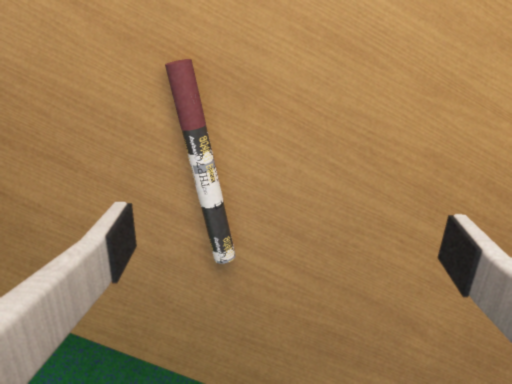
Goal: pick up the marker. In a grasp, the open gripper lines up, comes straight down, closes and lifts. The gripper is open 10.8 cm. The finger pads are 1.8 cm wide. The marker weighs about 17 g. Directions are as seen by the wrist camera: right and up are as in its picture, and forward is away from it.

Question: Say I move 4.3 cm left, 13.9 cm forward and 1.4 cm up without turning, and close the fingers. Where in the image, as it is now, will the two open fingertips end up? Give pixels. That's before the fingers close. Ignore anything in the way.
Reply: (130, 188) and (287, 194)

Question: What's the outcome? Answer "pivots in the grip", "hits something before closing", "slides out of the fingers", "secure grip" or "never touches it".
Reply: secure grip

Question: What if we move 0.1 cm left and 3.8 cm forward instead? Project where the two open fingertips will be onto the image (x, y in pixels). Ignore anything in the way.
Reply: (157, 218) and (401, 227)

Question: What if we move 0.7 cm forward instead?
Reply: (140, 223) and (433, 234)

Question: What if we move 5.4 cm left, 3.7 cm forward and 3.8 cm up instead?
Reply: (36, 132) and (280, 141)

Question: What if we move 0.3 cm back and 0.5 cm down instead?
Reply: (132, 240) and (445, 252)
